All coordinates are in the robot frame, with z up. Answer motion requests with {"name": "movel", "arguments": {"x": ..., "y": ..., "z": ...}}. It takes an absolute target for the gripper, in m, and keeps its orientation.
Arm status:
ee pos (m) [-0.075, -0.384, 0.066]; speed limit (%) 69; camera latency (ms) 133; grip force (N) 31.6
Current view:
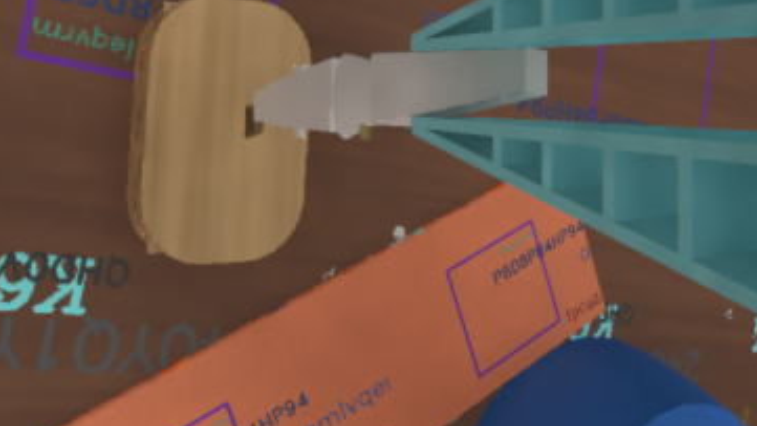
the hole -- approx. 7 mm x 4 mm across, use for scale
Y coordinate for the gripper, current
-0.384
